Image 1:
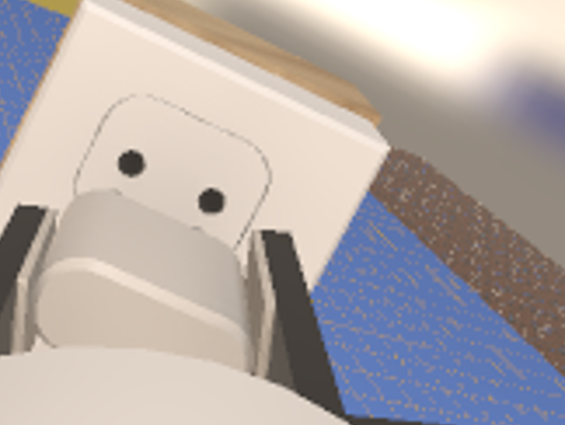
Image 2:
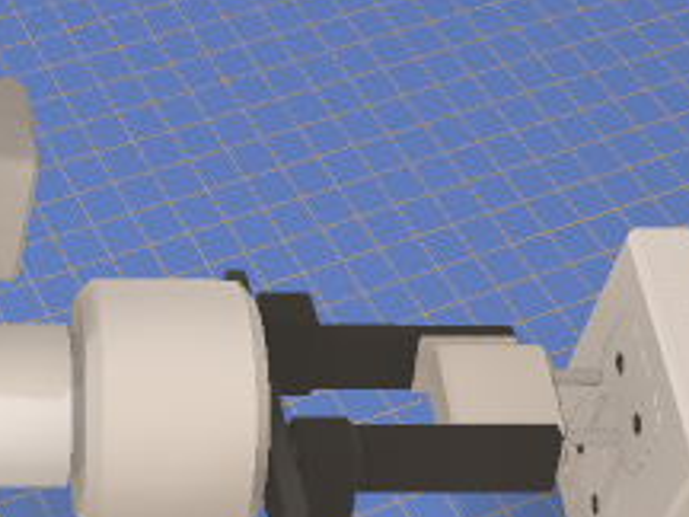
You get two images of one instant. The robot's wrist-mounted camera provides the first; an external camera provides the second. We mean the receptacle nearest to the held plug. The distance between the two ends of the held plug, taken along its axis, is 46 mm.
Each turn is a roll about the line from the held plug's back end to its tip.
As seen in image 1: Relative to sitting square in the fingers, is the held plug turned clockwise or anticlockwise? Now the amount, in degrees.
clockwise, 20°
